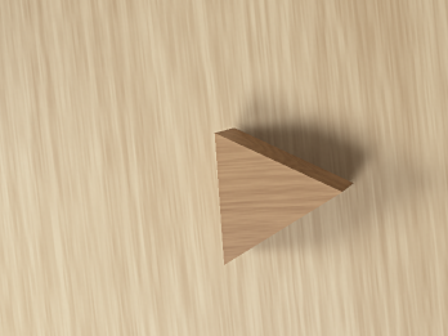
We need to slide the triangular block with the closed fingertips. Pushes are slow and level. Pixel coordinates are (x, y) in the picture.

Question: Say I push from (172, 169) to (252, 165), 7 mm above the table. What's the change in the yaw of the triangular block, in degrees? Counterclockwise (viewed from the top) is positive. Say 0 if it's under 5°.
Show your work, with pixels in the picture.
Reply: In the picture, it goes mostly right.
The center of mass is at (269, 192).
The push's line passes above the center of mass.
Pushing right, above the center of mass, turns it clockwise.
Answer: -18
